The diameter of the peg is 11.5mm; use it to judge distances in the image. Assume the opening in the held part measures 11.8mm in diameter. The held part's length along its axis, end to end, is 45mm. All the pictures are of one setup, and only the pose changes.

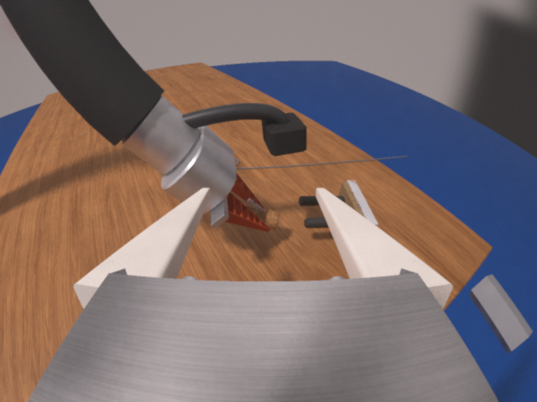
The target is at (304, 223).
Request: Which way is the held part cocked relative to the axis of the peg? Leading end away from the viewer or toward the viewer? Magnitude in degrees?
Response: 9° toward
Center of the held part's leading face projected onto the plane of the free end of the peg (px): (304, 220)

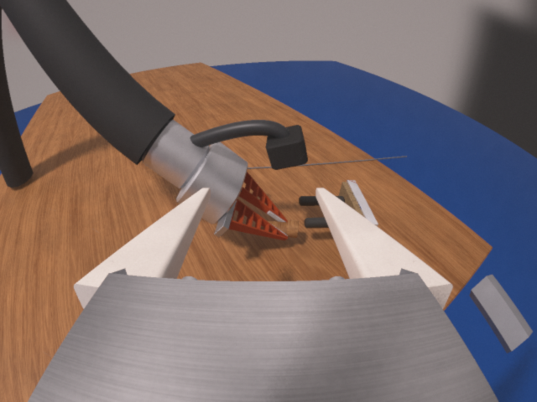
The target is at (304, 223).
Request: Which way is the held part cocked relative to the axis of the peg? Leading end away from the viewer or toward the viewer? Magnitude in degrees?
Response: 7° toward
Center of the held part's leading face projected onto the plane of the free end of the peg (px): (303, 229)

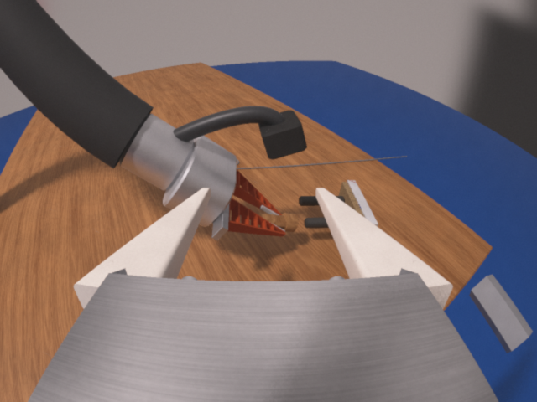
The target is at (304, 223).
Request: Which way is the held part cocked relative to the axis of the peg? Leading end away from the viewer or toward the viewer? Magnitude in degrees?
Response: 19° away
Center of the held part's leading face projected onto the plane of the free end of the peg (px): (306, 222)

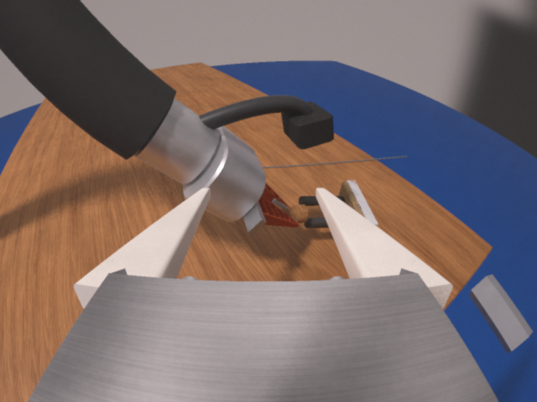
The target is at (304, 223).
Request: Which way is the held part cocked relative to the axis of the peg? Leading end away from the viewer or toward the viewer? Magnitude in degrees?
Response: 13° away
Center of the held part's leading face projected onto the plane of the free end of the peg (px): (307, 213)

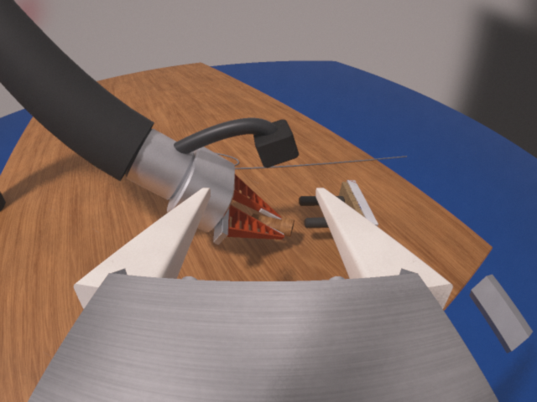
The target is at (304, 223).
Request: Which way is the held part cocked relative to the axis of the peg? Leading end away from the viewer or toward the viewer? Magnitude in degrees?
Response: 15° toward
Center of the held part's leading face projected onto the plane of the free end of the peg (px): (304, 228)

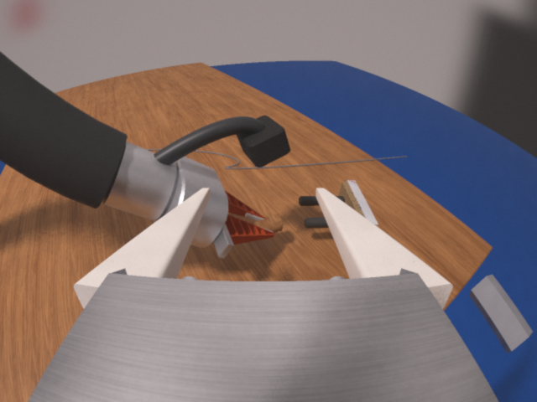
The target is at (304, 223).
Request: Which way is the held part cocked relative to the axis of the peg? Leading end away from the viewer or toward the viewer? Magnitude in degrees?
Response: 12° away
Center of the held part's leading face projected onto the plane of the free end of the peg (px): (305, 221)

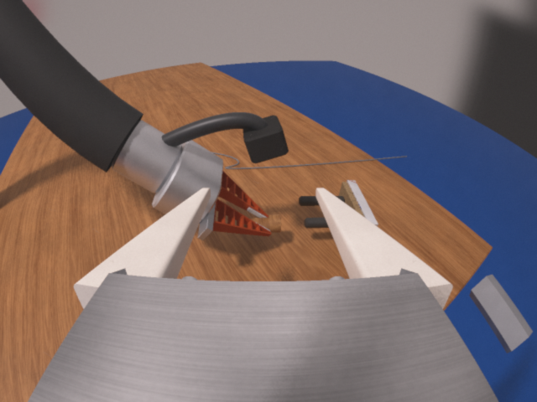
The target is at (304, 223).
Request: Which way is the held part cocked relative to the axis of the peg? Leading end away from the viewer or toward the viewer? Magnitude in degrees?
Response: 0°
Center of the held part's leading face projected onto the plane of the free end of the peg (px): (304, 223)

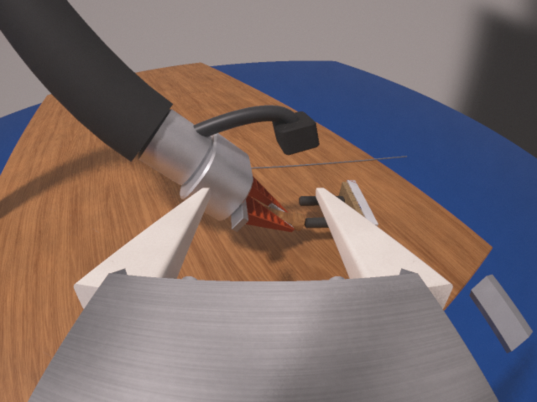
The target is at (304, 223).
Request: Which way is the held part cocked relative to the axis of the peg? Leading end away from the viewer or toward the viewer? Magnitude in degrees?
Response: 8° away
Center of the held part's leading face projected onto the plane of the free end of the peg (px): (304, 222)
